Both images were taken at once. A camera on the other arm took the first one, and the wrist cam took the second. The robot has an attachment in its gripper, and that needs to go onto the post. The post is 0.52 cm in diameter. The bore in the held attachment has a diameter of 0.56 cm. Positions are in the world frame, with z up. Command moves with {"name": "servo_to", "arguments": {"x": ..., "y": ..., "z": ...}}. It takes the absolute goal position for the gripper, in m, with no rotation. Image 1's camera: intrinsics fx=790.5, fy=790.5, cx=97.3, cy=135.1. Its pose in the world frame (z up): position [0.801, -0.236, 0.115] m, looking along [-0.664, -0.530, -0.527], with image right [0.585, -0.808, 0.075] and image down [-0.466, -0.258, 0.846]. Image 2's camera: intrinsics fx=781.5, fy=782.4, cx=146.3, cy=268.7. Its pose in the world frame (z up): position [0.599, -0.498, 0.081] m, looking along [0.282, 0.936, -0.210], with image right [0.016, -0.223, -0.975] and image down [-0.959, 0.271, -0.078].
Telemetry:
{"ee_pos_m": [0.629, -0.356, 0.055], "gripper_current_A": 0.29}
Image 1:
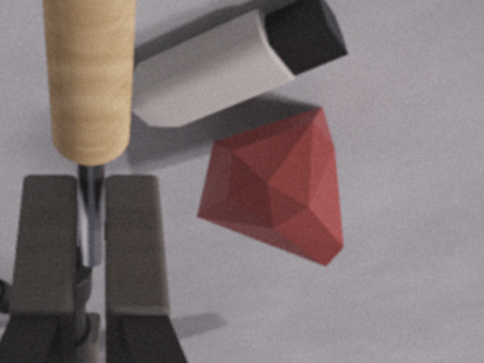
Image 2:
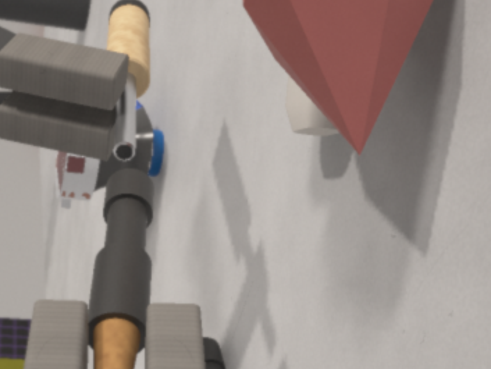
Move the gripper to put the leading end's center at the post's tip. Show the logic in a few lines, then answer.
Now at [0.629, -0.356, 0.055]
Move by [0.009, 0.000, 0.002]
x: 0.629 + 0.009 = 0.638
y: -0.356 + 0.000 = -0.356
z: 0.055 + 0.002 = 0.057
Final answer: {"name": "servo_to", "arguments": {"x": 0.638, "y": -0.356, "z": 0.057}}
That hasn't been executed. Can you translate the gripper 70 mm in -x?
{"name": "servo_to", "arguments": {"x": 0.559, "y": -0.356, "z": 0.055}}
